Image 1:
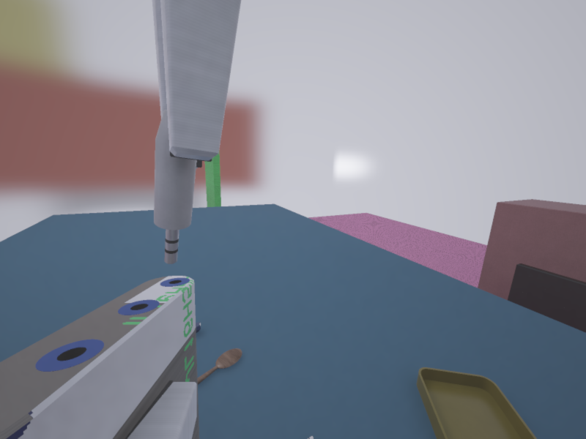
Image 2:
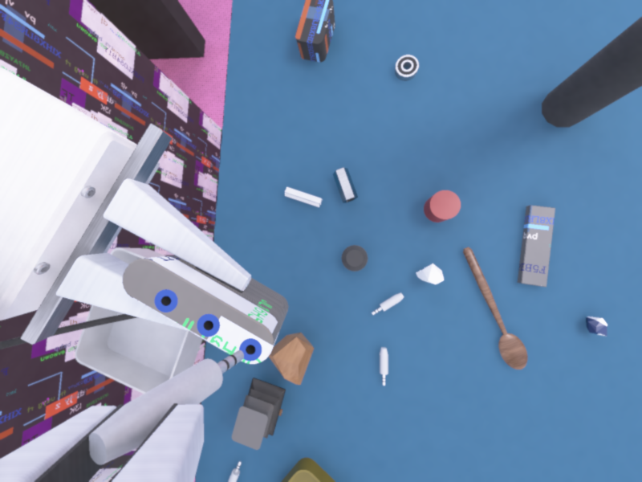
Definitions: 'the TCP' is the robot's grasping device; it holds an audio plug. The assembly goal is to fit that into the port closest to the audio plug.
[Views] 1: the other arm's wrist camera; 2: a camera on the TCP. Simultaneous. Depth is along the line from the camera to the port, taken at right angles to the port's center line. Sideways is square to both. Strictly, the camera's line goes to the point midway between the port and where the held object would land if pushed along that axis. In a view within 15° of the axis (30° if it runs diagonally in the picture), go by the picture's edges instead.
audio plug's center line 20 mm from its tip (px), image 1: (174, 202)
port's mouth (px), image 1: (175, 282)
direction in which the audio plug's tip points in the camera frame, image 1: [-0.24, 0.89, 0.39]
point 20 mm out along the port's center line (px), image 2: (234, 376)
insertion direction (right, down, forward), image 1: [0.00, 1.00, 0.08]
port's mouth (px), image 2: (250, 349)

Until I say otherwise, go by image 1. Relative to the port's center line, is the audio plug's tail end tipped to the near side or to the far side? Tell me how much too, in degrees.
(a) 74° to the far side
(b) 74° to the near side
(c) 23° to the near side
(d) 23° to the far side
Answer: c

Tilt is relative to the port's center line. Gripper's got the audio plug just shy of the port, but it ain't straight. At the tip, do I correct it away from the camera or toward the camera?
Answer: Toward
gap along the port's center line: 7.0 mm

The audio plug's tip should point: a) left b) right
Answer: b
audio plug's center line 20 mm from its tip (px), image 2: (193, 385)
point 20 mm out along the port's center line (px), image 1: (172, 219)
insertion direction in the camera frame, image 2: [-0.02, 0.01, 1.00]
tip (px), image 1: (170, 261)

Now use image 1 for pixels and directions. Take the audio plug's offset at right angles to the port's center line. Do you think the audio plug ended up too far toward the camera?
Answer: Yes

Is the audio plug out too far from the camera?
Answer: No

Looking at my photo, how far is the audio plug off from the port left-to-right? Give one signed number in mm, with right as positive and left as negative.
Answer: -1.0 mm

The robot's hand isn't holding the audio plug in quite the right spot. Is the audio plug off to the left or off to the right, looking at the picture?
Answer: It's off to the left.
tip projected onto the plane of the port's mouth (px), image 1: (171, 284)
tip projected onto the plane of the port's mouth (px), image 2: (246, 346)
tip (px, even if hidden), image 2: (241, 354)
